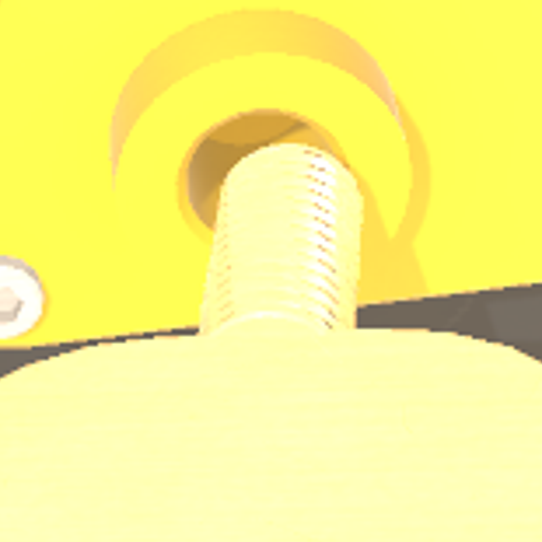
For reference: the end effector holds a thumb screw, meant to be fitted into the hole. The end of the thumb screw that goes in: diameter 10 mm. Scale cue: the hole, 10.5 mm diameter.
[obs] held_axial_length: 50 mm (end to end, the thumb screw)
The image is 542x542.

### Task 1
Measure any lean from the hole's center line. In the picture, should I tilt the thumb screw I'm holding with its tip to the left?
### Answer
Yes
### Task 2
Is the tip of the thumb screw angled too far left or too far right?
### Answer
Too far right
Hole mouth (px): [263, 185]
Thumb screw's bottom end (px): [290, 203]
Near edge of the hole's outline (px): [250, 120]
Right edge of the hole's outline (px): [338, 170]
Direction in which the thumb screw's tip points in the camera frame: [0.10, -0.54, 0.84]
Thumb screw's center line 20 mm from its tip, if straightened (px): [322, 365]
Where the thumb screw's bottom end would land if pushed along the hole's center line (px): [287, 184]
